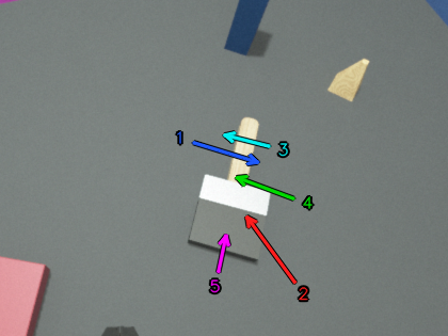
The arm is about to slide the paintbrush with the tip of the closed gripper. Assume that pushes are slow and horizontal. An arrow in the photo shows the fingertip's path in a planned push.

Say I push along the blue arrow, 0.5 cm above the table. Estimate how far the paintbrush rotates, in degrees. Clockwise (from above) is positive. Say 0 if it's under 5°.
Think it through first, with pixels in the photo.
The push goes from (194, 142) to (257, 162).
In the photo, it goes mostly right.
The center of mass is at (233, 196).
The push's line passes above the center of mass.
Pushing right, above the center of mass, turns it clockwise.
Answer: 26
